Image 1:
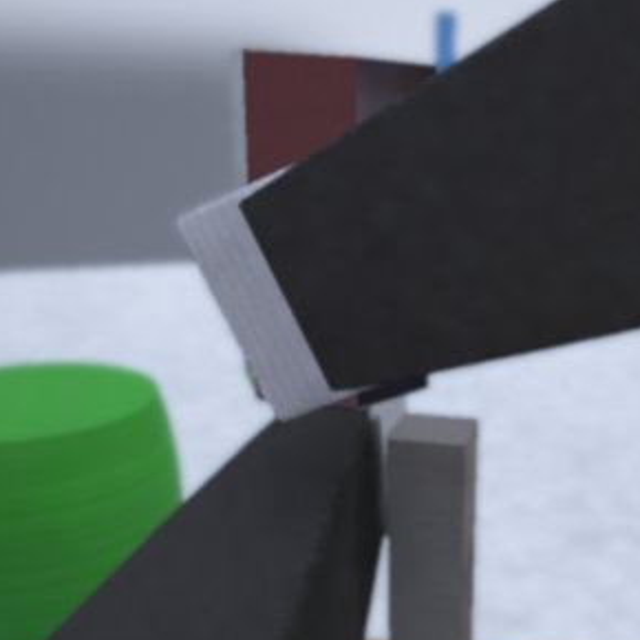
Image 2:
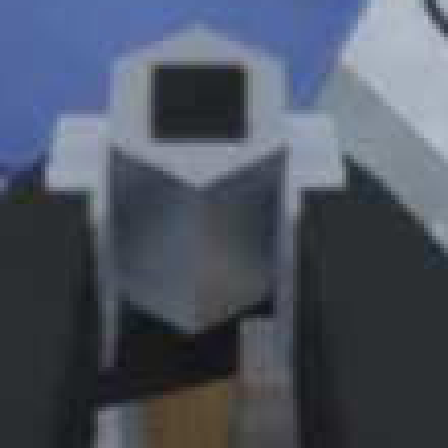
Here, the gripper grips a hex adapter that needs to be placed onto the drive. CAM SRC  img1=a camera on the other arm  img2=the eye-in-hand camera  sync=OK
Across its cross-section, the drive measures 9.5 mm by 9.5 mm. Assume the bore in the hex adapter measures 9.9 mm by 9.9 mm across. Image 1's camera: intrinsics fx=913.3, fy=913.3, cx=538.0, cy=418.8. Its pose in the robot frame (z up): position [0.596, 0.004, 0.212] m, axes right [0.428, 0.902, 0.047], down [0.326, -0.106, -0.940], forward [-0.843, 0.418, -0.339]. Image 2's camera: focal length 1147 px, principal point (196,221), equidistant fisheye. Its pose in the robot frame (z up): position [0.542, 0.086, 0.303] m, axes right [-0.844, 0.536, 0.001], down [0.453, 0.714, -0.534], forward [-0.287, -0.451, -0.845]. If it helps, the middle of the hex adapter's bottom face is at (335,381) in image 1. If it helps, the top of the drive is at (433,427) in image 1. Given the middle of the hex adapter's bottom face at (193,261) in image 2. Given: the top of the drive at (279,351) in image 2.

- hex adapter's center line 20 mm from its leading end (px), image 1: (333,188)
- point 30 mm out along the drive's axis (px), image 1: (436,169)
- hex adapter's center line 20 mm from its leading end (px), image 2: (196,169)
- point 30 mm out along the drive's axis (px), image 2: (297,224)
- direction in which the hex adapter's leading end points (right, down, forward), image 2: [-0.02, 0.52, 0.85]
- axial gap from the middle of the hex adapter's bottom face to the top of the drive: 8.5 mm
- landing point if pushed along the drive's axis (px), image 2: (193,294)
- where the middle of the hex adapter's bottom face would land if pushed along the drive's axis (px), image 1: (337,455)

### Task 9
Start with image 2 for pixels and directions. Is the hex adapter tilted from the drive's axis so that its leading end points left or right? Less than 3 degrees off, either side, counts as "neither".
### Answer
neither

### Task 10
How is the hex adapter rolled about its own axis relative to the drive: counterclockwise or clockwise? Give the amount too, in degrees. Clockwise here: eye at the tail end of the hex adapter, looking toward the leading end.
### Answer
0 degrees

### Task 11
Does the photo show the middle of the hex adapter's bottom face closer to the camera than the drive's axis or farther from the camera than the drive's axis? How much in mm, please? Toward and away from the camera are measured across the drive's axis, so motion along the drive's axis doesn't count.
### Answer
7.4 mm farther

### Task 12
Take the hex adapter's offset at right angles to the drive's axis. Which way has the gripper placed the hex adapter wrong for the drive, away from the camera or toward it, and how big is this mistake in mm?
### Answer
Away from the camera, 7.4 mm.

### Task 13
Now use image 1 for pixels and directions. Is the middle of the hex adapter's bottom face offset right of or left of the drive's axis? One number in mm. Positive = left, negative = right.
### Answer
10.9

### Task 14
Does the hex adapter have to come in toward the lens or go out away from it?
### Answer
out
